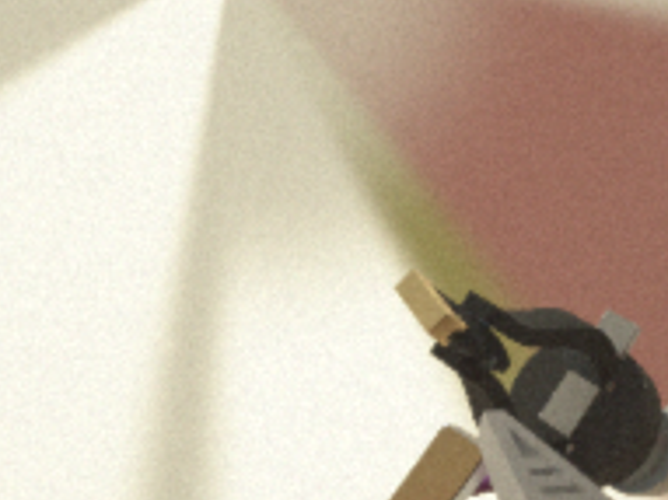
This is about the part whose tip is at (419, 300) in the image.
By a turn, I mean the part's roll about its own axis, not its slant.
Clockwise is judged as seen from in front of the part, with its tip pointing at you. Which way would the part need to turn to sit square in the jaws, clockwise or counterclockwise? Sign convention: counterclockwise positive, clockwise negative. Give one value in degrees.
+16
